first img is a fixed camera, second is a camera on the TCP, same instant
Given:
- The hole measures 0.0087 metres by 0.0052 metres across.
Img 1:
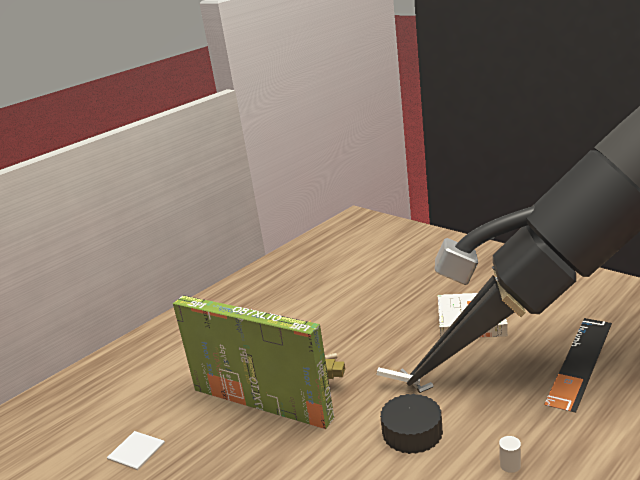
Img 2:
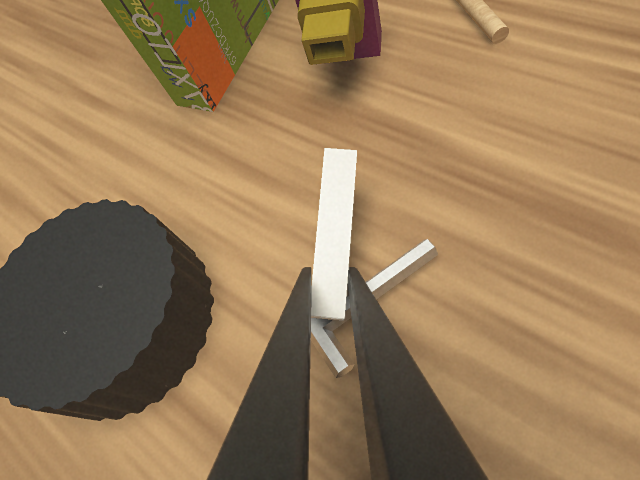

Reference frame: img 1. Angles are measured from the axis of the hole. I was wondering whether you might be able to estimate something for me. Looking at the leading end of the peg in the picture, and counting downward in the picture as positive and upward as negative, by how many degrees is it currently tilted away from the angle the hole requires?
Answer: -11°
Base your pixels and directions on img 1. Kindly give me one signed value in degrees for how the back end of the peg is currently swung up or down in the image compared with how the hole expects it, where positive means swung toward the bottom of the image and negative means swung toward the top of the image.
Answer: +11°
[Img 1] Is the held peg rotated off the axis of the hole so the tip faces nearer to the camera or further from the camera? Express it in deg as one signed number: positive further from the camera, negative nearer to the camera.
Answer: -5
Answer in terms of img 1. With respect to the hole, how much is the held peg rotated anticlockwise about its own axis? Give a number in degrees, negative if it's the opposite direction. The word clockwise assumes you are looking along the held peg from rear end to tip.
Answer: -14
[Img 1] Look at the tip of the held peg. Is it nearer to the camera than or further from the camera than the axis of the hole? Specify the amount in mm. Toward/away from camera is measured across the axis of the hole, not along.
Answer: 6.4 mm further
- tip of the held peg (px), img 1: [377, 371]
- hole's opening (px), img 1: [343, 369]
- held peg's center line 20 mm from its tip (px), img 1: [399, 376]
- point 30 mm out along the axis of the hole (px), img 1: [376, 370]
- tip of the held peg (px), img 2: [340, 152]
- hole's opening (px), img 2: [327, 50]
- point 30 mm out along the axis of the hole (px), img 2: [316, 142]
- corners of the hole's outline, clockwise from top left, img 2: [309, 44], [342, 40], [345, 56], [314, 60]
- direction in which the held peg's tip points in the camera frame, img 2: [0.09, -0.97, 0.24]
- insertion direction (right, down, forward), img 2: [0.09, -0.90, 0.43]
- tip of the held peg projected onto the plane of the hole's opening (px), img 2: [348, 60]
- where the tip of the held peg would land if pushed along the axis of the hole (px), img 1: [345, 369]
